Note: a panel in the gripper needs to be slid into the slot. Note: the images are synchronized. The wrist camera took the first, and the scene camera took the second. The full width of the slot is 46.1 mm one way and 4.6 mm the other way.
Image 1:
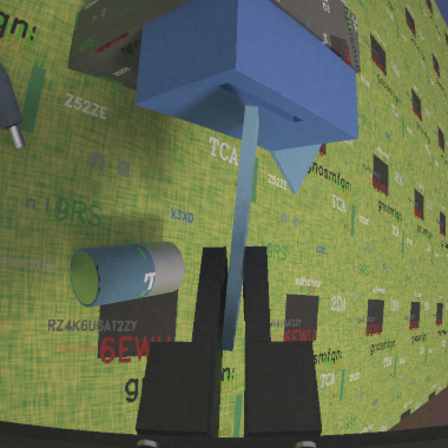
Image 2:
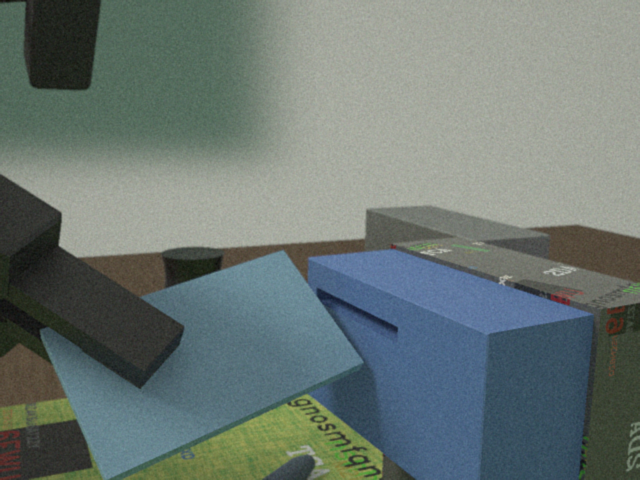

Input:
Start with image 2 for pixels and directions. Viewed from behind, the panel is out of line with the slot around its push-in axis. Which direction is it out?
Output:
Clockwise
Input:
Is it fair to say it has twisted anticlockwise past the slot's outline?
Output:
No
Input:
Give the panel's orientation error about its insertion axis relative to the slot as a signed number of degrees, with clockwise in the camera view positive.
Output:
37°
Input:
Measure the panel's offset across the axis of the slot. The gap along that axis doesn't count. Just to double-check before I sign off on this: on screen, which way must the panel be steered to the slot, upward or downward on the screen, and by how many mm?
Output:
Downward, 3.1 mm
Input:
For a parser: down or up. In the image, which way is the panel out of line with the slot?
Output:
up
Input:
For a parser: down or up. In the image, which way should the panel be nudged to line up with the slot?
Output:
down
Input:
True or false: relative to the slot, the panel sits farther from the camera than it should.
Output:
True
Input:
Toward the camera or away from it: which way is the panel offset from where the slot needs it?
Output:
Away
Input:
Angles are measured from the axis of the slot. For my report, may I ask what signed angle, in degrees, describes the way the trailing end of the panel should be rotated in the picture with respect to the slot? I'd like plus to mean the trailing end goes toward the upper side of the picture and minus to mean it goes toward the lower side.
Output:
+12°
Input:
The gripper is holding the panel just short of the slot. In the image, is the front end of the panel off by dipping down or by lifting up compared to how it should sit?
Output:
up
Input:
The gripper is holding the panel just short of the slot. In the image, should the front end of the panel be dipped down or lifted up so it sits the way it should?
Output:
down
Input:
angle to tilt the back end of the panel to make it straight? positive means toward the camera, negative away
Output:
-2°
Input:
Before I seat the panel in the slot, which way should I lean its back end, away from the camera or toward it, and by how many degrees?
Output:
Away from the camera, by 2 degrees.
